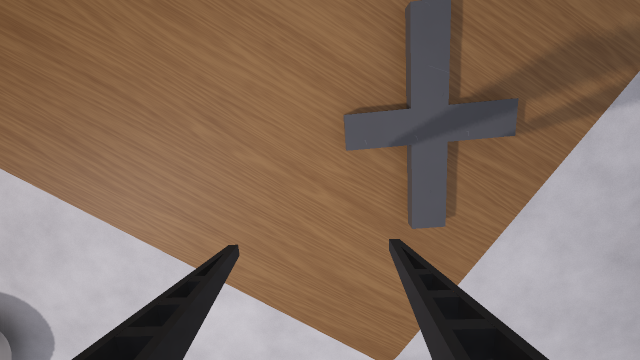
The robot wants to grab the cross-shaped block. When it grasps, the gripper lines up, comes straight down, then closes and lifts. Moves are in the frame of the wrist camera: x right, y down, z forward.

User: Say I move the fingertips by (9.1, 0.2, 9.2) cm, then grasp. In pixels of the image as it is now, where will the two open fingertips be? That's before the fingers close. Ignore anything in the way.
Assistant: (383, 222) and (471, 218)

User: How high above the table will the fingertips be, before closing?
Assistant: 0.8 cm

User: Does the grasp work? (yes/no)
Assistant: yes

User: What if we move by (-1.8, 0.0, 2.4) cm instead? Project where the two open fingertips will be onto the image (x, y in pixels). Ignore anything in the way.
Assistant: (219, 238) and (344, 233)

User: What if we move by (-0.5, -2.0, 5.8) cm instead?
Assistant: (257, 199) and (358, 194)

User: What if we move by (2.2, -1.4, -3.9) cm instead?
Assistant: (270, 238) and (492, 230)

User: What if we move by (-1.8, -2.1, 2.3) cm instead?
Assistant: (219, 201) and (345, 195)

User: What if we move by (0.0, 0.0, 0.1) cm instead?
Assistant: (239, 249) and (388, 244)

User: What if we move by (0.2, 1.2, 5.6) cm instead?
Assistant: (266, 245) and (370, 241)

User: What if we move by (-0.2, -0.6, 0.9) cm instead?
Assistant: (240, 232) and (380, 227)
